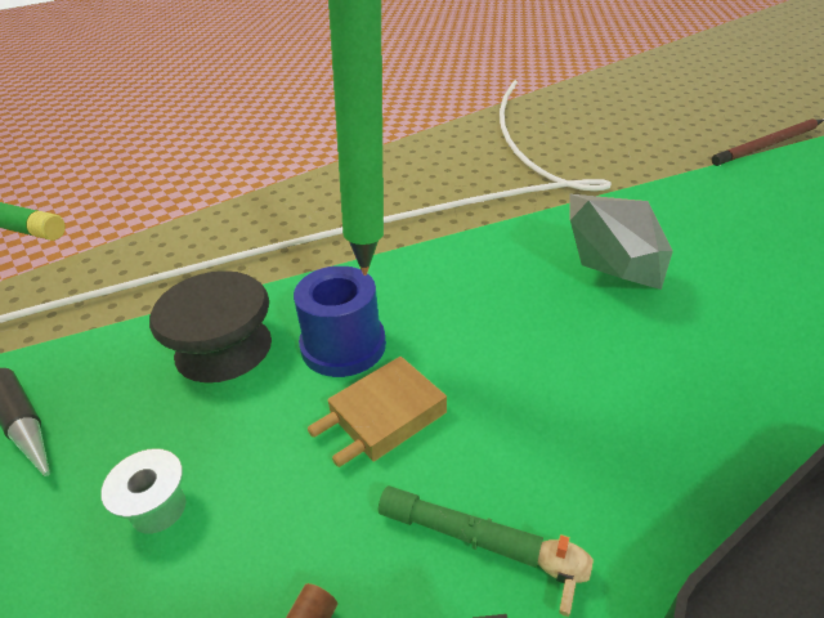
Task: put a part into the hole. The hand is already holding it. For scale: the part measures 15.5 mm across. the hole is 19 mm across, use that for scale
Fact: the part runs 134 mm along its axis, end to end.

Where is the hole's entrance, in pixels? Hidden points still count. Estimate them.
(334, 289)

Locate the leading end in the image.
(364, 274)

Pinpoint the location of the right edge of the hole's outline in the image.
(357, 286)

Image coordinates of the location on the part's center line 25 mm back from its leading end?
(362, 219)

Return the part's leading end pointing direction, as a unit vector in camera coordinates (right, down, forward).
[-0.02, 0.77, 0.64]

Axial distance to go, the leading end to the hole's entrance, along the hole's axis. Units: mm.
11 mm

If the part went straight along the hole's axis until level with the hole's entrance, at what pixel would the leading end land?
(367, 295)

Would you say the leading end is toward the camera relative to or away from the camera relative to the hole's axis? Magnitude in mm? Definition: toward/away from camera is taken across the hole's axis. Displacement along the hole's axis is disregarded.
7 mm toward

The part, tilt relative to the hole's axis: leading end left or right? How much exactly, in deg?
4 deg left

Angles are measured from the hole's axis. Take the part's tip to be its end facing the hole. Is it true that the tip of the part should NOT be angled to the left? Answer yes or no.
yes
